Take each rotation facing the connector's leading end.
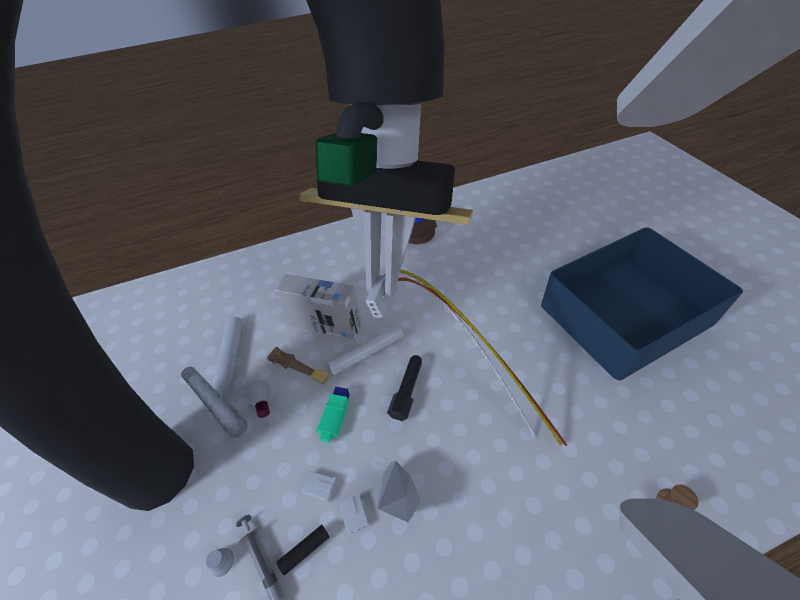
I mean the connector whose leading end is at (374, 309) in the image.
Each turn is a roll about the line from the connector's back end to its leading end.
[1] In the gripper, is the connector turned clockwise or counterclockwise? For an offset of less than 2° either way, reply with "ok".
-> counterclockwise
